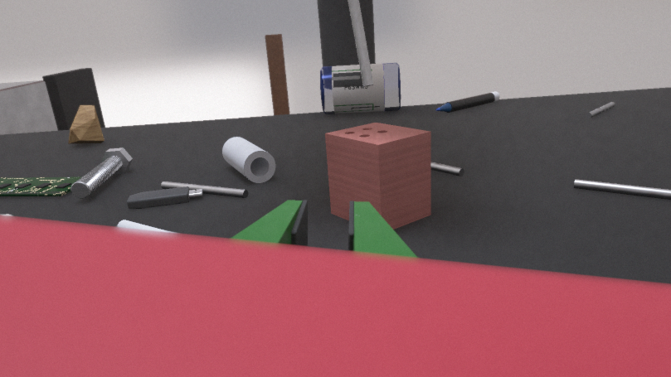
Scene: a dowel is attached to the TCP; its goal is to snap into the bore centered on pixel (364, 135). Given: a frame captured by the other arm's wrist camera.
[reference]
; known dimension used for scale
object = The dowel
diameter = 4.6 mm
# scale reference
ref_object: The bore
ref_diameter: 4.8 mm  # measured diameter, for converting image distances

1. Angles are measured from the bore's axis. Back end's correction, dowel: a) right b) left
a
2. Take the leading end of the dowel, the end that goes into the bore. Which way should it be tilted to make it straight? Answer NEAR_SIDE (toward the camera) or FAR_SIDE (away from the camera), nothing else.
FAR_SIDE
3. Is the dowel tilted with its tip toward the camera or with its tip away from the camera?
It's tilted 12° with its tip toward the camera.
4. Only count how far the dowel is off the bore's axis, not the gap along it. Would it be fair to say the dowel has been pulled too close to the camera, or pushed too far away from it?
pushed
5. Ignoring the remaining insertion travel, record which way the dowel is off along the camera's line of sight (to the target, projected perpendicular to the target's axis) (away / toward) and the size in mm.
Away, 8.4 mm
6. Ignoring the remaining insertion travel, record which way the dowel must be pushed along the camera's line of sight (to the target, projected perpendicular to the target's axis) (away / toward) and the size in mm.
Toward, 8.4 mm
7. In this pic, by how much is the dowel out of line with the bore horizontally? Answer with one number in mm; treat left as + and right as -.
-2.7 mm
